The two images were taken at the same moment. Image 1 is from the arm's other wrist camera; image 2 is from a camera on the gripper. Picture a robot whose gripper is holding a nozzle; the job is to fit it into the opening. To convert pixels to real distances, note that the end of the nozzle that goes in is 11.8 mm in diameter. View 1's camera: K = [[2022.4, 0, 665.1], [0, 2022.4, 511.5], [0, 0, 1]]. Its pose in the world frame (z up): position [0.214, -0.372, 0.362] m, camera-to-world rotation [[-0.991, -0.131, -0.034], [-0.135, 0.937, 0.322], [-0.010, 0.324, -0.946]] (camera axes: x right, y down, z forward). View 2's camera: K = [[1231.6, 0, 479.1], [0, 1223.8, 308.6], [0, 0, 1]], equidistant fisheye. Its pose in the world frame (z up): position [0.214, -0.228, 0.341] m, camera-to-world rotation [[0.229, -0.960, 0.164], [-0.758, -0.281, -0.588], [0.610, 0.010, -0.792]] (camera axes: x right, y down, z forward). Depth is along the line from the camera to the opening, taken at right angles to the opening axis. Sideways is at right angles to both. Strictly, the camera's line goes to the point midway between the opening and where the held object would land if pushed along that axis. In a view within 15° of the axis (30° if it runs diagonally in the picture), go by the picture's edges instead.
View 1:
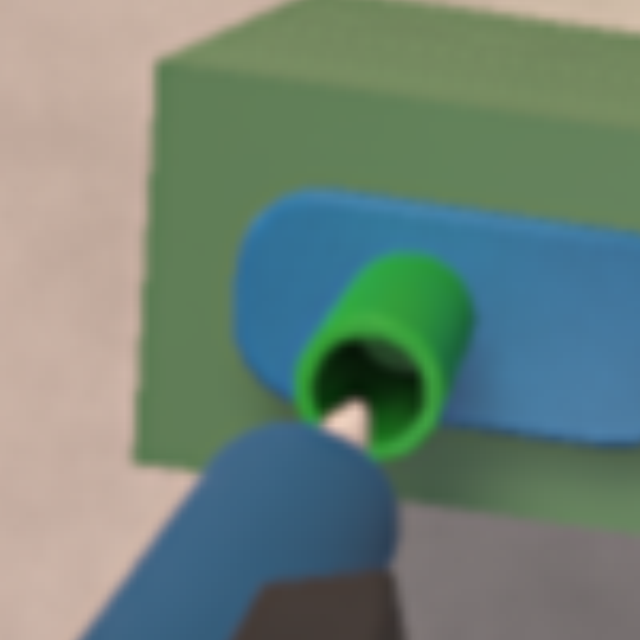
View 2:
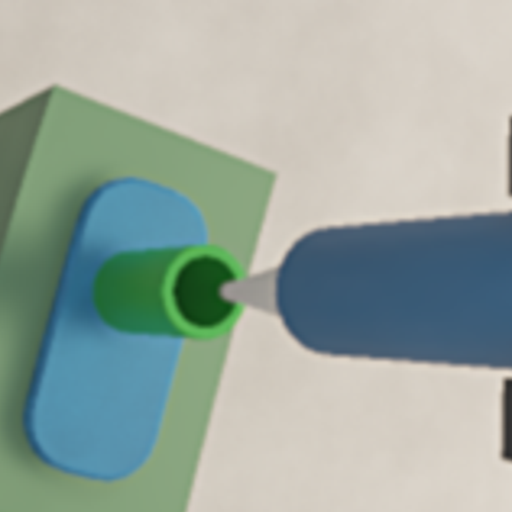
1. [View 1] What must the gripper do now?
It's lined up and straight, so push it straight in.

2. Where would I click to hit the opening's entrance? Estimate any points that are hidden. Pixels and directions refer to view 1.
(368,391)

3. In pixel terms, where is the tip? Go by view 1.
(355,415)

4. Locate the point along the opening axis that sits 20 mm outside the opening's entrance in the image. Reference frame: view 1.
(337,446)

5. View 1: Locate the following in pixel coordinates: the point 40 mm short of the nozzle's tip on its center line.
(282,548)

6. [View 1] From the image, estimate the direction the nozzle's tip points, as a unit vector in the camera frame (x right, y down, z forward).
[0.01, -0.32, 0.95]

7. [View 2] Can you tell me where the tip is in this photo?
(227,291)

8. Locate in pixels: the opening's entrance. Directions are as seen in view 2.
(206,291)

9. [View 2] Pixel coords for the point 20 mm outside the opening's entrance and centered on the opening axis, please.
(261,291)

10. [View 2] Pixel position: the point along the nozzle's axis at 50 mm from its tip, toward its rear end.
(401,290)

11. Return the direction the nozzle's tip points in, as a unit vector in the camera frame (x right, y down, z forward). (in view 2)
[-0.61, -0.01, 0.79]

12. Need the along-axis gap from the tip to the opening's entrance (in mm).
8.7 mm

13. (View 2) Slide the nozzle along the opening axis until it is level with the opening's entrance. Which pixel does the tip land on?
(205,291)

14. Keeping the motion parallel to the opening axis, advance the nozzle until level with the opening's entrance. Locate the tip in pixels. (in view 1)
(368,392)
